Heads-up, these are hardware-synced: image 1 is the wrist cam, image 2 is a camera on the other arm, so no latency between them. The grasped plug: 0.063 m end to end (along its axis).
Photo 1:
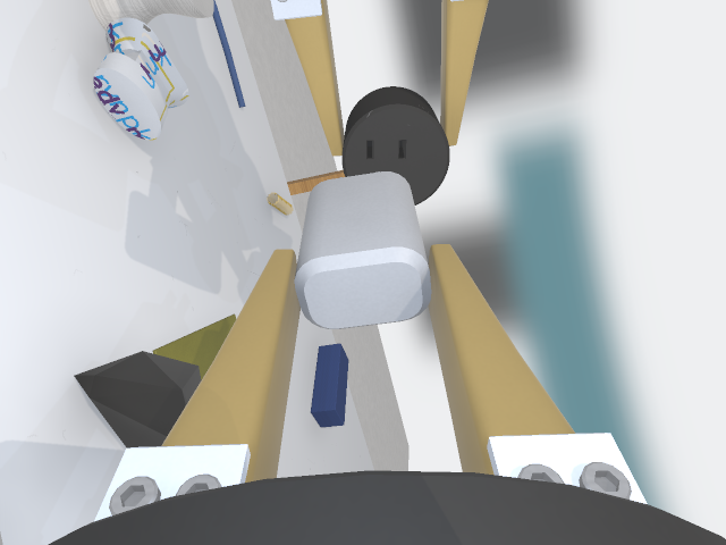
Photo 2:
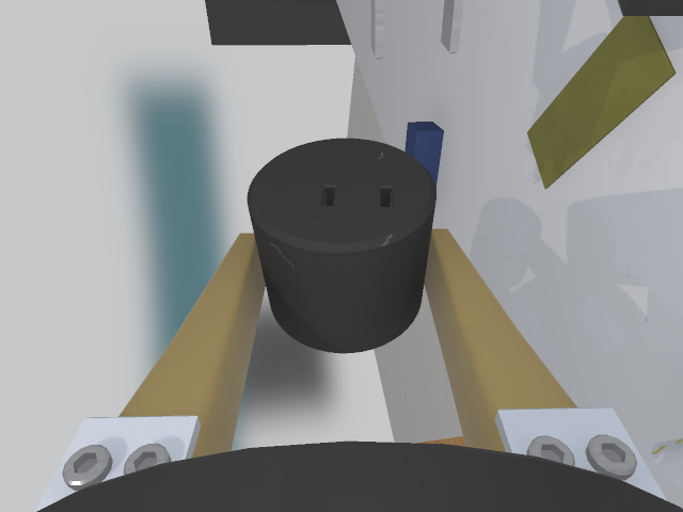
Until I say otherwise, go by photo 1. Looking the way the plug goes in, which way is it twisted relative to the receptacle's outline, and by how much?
Counterclockwise, 8°

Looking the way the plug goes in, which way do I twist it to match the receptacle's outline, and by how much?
Clockwise, 8°

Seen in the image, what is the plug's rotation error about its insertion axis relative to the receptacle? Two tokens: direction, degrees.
anticlockwise 8

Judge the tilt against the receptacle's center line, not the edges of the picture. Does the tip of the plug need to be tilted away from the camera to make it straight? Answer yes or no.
yes

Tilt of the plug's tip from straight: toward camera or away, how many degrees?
Toward, 4°

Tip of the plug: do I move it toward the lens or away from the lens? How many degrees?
Away from the lens, 4°

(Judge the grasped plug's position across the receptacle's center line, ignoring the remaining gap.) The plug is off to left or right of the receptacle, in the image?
Left

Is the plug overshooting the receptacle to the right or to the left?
left

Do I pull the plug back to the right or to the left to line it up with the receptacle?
right

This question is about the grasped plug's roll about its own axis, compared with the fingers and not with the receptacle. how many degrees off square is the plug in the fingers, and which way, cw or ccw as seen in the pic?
7° ccw

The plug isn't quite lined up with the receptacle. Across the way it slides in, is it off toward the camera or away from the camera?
away

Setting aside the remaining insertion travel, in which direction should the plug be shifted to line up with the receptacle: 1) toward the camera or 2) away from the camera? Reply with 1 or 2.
1

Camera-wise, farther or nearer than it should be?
Farther
